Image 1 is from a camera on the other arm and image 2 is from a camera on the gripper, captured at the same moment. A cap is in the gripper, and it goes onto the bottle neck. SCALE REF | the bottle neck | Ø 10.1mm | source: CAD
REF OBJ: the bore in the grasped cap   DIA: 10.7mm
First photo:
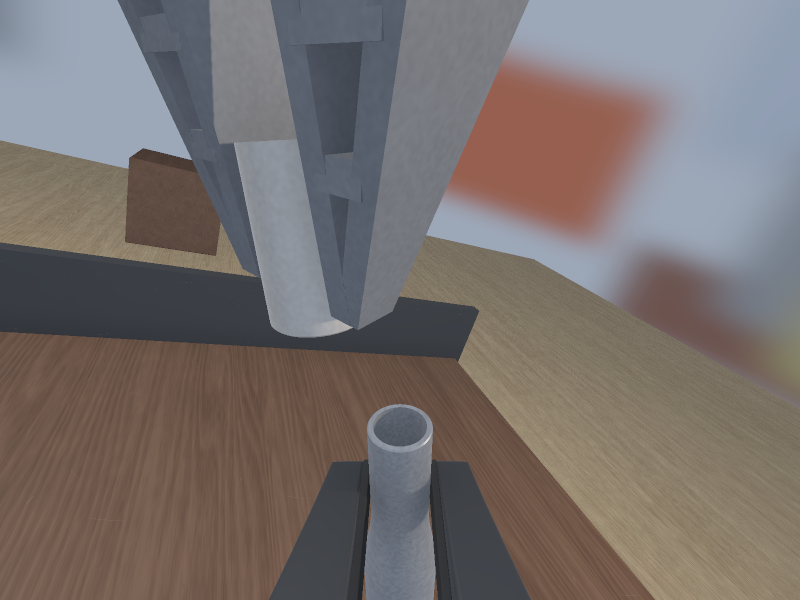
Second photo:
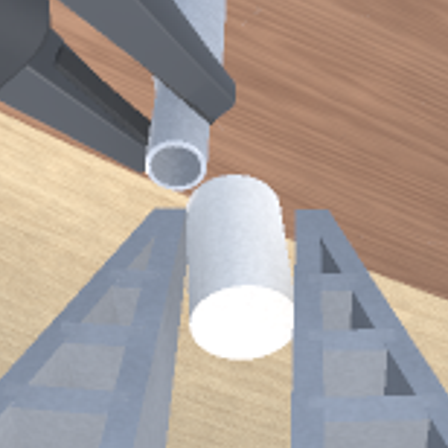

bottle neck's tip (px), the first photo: [400, 425]
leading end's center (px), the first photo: [321, 315]
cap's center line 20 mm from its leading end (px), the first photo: [299, 161]
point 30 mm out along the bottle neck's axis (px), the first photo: [400, 234]
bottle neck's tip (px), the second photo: [175, 166]
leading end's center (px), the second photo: [232, 210]
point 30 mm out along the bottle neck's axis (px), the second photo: [162, 296]
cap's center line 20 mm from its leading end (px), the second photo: [242, 310]
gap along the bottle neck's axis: 18 mm
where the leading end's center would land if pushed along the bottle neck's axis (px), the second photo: [234, 139]
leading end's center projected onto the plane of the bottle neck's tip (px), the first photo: [331, 415]
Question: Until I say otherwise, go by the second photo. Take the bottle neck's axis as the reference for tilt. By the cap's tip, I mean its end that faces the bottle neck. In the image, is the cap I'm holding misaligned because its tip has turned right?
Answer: No
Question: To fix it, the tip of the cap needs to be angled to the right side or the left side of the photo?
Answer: It needs to be angled to the right side.
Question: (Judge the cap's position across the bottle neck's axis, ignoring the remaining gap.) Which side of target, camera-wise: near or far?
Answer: Near.
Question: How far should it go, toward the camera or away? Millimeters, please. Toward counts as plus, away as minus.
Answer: -6 mm
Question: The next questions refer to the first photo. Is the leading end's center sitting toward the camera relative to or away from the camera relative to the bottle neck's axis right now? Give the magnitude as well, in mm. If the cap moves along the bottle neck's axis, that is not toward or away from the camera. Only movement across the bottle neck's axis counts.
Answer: away, 3 mm
